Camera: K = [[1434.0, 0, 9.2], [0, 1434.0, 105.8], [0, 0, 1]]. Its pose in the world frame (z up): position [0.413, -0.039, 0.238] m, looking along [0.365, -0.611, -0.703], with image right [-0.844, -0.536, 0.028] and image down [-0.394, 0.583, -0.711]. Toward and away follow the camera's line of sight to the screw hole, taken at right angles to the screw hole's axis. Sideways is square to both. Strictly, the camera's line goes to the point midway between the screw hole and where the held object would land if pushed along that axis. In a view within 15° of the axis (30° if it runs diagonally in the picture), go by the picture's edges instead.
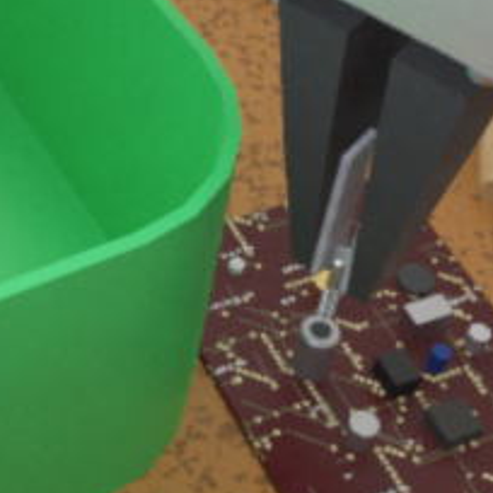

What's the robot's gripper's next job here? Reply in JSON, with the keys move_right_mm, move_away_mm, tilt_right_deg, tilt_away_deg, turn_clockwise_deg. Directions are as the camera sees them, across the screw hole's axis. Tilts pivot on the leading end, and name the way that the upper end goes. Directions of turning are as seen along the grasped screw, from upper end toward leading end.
{"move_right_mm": 0.1, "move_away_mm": -0.1, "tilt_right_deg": 0, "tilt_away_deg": 0, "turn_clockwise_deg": 0}

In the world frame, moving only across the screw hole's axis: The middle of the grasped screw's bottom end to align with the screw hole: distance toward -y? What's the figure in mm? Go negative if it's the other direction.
0.0

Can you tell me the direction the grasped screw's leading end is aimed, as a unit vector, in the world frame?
[0.00, 0.00, -1.00]

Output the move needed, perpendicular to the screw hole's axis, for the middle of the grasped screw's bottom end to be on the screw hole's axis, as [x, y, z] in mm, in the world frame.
[-0.1, 0.0, 0.0]

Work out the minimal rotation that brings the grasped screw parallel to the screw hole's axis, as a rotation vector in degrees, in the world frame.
[0, 0, 0]
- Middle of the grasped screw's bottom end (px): x=325, y=314
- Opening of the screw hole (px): x=320, y=329
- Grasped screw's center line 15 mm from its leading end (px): x=340, y=264
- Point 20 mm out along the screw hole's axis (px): x=340, y=264
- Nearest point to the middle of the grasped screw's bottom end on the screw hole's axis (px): x=325, y=314
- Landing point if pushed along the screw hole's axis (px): x=320, y=329
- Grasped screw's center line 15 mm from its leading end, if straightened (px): x=340, y=264
